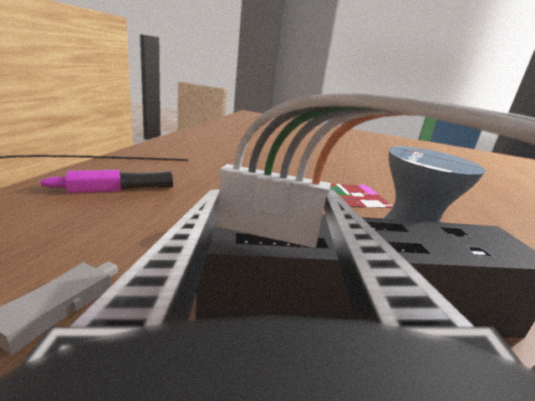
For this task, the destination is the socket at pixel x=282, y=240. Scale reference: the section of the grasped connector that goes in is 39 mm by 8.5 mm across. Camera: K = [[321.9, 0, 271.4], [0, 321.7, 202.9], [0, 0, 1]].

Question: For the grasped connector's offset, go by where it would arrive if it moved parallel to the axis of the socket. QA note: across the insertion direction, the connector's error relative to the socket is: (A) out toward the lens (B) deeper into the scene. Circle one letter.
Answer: A

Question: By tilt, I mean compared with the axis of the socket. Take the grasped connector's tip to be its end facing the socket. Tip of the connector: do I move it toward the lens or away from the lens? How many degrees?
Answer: Away from the lens, 4°

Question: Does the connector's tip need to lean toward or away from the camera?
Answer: It needs to lean away from the camera.

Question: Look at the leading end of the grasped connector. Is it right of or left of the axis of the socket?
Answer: left

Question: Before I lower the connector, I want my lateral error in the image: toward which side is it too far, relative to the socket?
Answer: The left.

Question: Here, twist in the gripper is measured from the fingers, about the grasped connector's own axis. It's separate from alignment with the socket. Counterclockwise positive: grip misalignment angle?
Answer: -12°

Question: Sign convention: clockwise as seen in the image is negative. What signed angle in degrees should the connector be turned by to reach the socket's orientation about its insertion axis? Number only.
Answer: 19

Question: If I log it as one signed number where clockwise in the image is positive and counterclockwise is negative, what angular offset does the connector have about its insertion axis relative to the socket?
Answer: 19°

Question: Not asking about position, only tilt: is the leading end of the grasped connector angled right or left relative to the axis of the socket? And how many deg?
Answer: 0°

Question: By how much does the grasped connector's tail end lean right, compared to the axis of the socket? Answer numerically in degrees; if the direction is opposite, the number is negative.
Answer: 0

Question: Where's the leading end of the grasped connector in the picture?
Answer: x=267, y=233

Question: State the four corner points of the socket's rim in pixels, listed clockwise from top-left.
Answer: x=235, y=233, x=324, y=238, x=329, y=248, x=235, y=243

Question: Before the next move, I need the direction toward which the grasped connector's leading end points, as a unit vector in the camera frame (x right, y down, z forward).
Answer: [-0.13, 0.93, 0.34]

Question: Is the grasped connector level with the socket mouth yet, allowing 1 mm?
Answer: no

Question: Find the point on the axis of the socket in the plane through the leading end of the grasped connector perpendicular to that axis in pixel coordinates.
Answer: x=284, y=226

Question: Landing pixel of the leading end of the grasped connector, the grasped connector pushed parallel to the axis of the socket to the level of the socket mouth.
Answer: x=265, y=247
